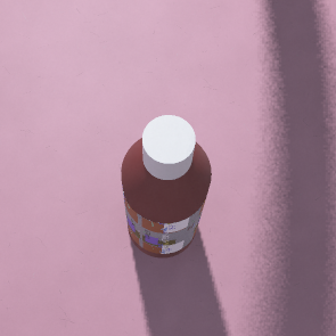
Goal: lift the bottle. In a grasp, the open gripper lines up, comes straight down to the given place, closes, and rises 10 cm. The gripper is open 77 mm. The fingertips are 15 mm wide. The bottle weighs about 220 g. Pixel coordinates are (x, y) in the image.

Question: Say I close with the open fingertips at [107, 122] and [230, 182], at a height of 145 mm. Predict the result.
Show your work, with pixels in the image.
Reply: Way in: clear.
The fingers overlap it by 18 mm from their tips.
Width at the pads: 27 mm
Once gripped, the pads press on it head-on.
Weight: about 220 g
Center of mass: [164, 196], 1 mm horizontally from the middle of where it's gripped
The pads can hold that.
Answer: It's held firmly, and lifts cleanly.
